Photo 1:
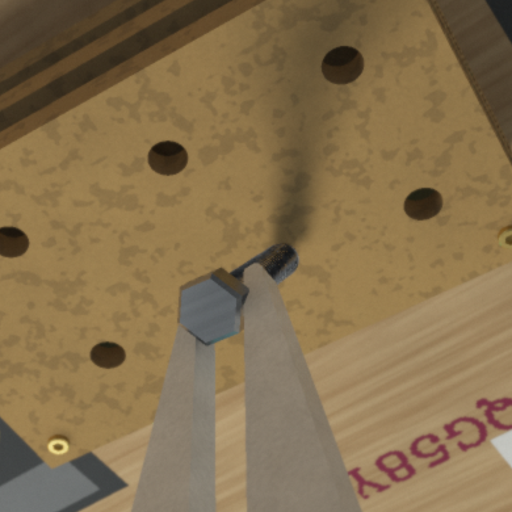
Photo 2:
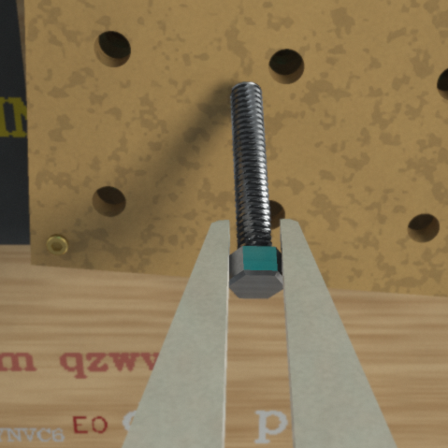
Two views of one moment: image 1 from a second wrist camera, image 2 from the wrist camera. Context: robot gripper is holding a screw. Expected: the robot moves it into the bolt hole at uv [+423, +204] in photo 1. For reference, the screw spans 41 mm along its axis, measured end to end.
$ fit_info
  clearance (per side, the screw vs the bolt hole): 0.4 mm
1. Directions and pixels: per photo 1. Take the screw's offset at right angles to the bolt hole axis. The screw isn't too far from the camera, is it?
Yes, it is.
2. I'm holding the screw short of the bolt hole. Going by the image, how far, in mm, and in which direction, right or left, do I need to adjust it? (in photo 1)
25.1 mm, right
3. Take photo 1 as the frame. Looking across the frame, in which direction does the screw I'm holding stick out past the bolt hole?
To the left.
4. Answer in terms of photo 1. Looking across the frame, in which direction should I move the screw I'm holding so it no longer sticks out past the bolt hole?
To the right.
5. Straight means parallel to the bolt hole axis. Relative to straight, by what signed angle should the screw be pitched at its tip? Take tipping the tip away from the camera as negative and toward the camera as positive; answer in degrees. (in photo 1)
+30°
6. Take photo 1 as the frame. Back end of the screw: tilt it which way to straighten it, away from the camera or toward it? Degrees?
Away from the camera, 30°
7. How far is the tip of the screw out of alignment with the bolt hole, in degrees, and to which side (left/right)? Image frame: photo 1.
14 degrees, right
